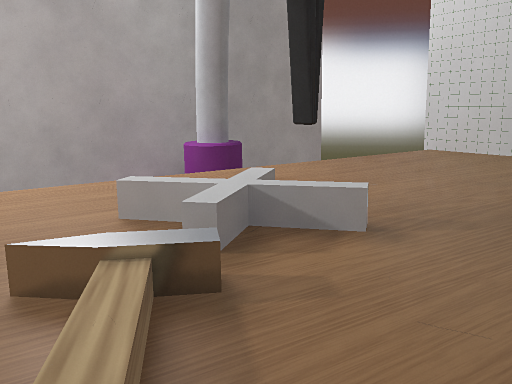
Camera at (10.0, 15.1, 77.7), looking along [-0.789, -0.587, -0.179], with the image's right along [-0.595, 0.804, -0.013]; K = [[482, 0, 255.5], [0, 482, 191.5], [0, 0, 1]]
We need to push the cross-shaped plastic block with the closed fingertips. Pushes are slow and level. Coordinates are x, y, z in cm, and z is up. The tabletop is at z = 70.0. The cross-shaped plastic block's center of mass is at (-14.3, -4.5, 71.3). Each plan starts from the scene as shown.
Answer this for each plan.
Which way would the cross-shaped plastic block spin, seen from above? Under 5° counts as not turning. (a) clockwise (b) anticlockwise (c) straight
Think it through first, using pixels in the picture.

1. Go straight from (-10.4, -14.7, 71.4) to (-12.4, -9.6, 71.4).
Center of mass: (238, 201)
Path: (94, 194) to (164, 197)
Looking along the push, its line passes 0.1 cm left of the center of mass.
That leaves almost no lever to turn it.
Answer: c

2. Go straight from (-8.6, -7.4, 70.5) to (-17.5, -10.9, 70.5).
Center of mass: (238, 201)
Path: (142, 226) to (200, 196)
Looking along the push, its line passes 4.8 cm left of the center of mass.
Pushing on the left turns it clockwise.
Answer: a

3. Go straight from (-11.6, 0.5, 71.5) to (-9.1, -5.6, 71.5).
Center of mass: (238, 201)
Path: (277, 216) to (169, 211)
Looking along the push, its line passes 4.4 cm left of the center of mass.
Pushing on the left turns it clockwise.
Answer: a
